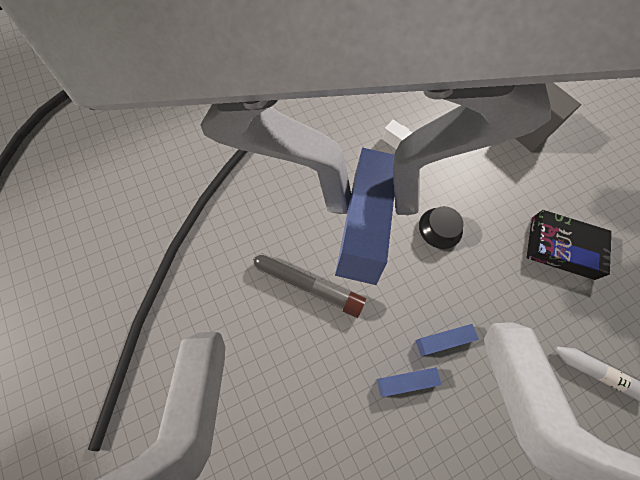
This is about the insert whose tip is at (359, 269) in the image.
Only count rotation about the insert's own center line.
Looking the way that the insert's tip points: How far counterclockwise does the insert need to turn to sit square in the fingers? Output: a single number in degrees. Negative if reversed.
-18

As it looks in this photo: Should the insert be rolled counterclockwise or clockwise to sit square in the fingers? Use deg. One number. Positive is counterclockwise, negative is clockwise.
18
